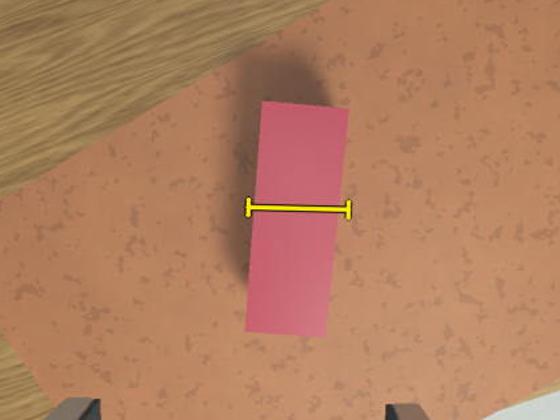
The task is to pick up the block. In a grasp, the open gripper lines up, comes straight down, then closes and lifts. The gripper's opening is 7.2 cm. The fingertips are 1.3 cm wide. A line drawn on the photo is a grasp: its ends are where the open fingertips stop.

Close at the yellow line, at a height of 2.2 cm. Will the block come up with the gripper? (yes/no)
yes
